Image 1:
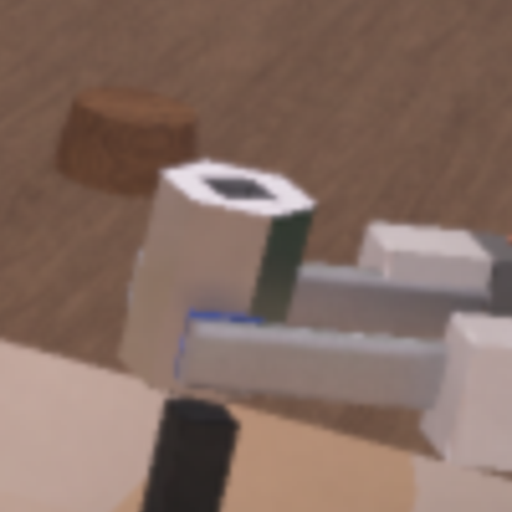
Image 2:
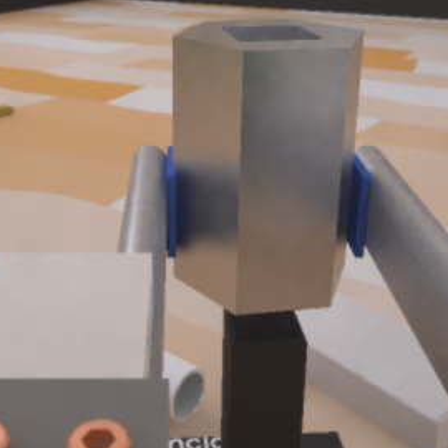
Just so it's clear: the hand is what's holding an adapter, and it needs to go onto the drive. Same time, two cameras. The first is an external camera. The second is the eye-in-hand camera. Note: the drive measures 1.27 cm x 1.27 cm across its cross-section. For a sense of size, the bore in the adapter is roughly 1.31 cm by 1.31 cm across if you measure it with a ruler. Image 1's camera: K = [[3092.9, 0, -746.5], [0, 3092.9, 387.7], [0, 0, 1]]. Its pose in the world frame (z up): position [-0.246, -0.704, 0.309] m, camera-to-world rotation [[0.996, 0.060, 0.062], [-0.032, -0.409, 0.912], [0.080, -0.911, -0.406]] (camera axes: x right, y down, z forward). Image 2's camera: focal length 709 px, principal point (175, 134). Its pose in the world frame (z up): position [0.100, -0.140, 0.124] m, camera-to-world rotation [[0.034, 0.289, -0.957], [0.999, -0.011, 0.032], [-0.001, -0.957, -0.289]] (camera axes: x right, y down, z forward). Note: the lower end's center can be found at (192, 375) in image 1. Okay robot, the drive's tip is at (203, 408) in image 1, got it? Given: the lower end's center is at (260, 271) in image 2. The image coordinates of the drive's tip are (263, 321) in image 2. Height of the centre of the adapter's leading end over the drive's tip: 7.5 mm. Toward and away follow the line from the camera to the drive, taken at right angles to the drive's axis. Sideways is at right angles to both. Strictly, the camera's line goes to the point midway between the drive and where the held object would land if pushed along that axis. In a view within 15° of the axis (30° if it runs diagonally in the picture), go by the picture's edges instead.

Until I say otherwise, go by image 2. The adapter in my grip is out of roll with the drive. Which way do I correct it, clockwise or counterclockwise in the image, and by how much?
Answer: Clockwise, by 6°.
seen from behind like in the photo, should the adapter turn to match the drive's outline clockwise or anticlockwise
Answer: clockwise
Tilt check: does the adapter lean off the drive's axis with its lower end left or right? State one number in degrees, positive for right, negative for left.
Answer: 0
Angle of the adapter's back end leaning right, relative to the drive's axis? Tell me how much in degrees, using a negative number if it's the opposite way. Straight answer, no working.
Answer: 0
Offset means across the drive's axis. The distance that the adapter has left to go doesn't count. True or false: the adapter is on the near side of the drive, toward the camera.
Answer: False
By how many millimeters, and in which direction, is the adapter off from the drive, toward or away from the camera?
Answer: 3.8 mm away from the camera
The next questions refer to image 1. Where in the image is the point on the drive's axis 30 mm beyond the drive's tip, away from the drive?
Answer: (232, 276)
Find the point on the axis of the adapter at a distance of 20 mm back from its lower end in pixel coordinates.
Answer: (214, 286)
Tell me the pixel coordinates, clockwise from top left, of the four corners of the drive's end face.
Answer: (168, 396), (219, 398), (237, 421), (186, 418)
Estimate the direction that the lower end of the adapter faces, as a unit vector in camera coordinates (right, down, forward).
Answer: [-0.10, 0.91, 0.40]
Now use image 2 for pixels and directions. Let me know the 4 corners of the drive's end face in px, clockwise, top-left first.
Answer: (227, 305), (289, 303), (303, 338), (236, 340)
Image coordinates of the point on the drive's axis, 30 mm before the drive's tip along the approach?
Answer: (270, 155)
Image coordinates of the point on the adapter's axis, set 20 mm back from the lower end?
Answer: (265, 163)
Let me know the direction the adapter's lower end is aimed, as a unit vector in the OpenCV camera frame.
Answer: [0.00, 0.95, 0.31]
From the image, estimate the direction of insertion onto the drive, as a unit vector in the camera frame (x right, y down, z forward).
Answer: [0.00, 0.96, 0.29]
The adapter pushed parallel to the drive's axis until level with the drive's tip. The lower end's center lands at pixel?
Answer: (259, 309)
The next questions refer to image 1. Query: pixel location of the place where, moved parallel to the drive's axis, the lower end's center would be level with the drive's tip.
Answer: (185, 407)
